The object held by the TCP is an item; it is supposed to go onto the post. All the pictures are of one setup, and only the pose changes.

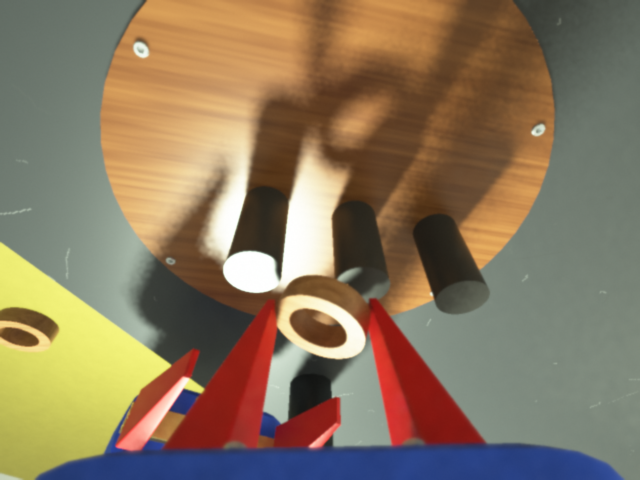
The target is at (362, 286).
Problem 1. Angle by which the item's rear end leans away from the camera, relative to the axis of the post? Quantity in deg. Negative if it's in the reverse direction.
-3

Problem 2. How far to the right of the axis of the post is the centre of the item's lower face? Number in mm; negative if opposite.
-17.1

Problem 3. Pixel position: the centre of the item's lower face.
(326, 306)

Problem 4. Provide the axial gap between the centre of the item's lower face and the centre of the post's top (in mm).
7.8 mm

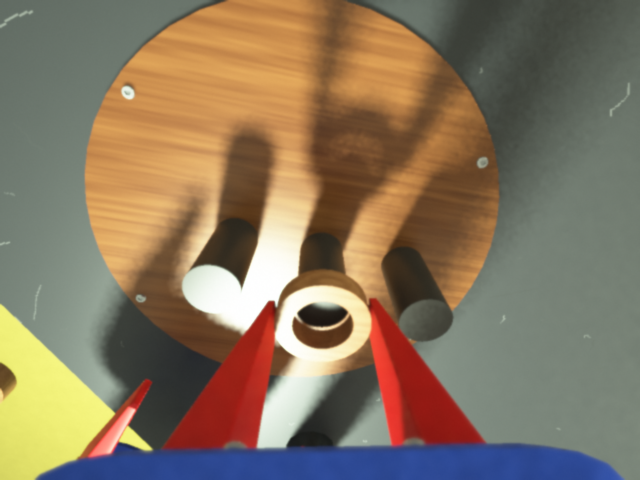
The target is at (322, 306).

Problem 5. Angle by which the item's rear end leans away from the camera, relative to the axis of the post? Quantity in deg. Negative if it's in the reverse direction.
0

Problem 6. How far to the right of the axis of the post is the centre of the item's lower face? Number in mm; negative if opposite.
-0.1

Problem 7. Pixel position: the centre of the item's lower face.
(322, 307)

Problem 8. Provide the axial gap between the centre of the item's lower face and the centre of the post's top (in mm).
1.0 mm

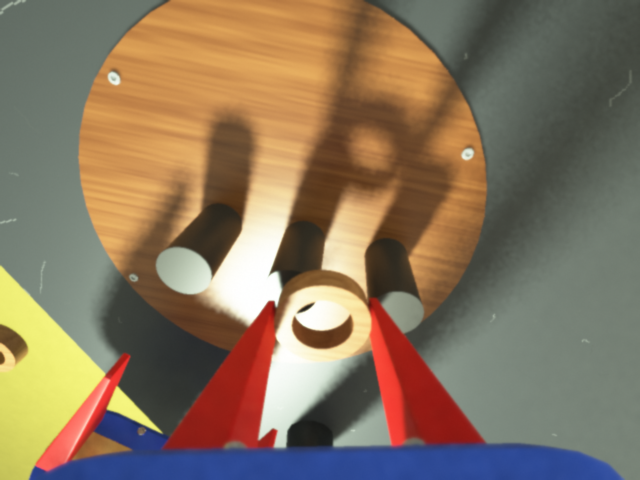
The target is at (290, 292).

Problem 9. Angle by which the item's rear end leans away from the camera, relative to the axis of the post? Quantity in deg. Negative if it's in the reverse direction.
-2

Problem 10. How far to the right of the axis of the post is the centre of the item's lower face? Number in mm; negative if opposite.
15.5

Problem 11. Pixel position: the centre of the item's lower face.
(322, 307)

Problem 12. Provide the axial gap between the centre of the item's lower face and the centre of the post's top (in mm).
4.2 mm

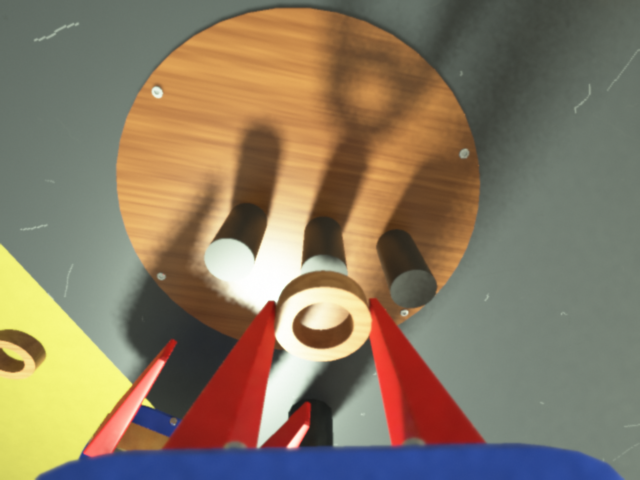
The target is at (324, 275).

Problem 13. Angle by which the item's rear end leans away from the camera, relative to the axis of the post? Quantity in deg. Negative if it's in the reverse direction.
2

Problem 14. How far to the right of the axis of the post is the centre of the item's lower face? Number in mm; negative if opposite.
-1.5

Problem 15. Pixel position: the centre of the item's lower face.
(321, 307)

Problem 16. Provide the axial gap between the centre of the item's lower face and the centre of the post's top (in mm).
28.3 mm

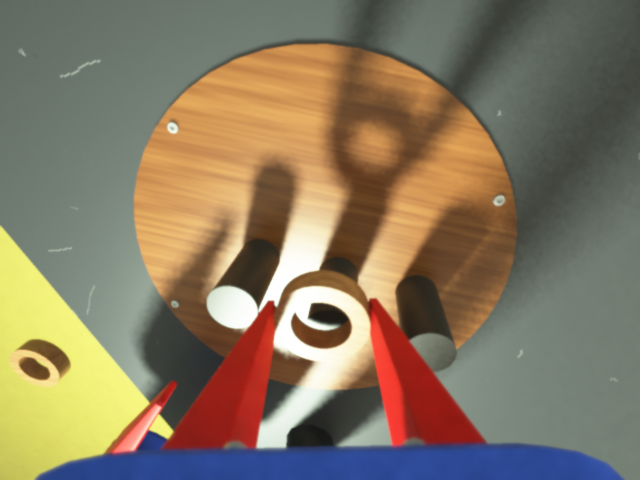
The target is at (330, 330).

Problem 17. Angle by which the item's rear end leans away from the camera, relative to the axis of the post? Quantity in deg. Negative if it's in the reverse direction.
2

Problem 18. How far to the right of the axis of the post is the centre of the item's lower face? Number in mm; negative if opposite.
-4.8

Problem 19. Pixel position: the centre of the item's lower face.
(323, 307)

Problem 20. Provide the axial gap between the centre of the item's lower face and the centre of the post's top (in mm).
5.4 mm

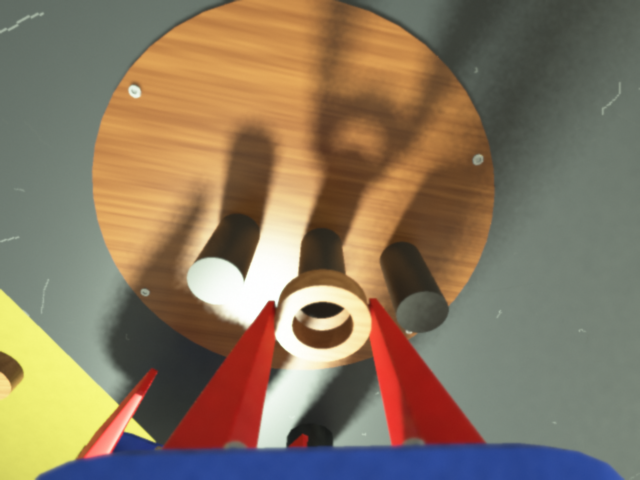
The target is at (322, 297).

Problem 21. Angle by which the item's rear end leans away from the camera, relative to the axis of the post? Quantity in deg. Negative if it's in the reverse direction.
0

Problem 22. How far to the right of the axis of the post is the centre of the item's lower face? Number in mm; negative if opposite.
0.0

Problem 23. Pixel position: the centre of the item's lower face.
(322, 307)

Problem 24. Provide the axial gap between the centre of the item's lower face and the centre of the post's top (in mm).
7.1 mm

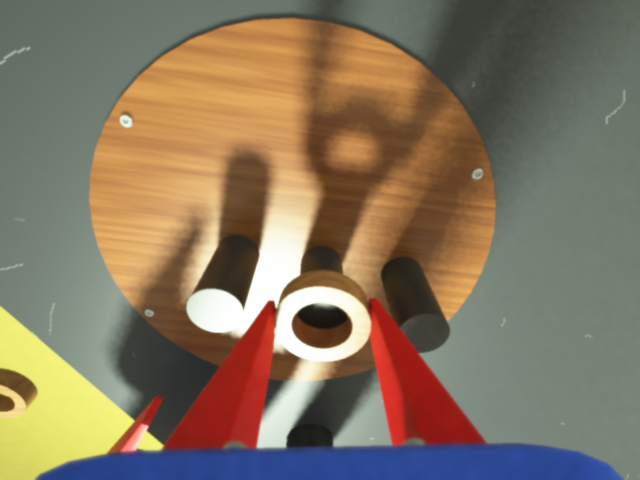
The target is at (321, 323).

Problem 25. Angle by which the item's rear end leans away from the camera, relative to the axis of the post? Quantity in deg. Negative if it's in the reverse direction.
0

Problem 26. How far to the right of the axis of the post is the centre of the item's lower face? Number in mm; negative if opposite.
0.6

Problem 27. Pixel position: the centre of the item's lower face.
(323, 307)

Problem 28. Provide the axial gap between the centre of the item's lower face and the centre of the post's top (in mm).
1.3 mm

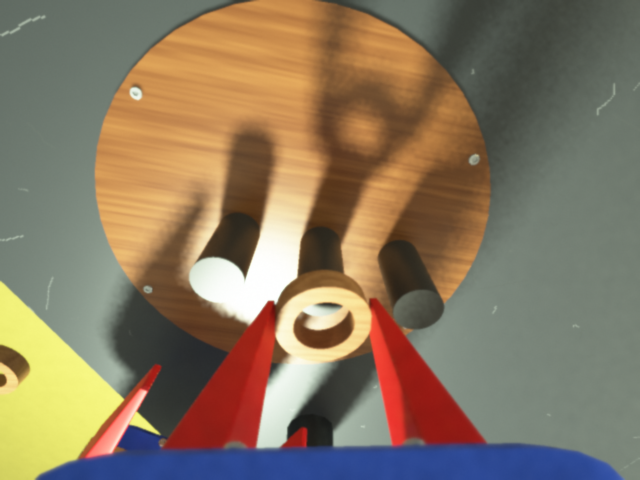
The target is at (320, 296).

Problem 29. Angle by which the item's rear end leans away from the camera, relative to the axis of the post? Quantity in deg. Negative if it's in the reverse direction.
0

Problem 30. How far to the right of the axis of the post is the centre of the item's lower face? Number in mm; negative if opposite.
0.0

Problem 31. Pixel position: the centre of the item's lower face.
(320, 307)

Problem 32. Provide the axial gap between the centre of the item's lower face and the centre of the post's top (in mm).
11.0 mm
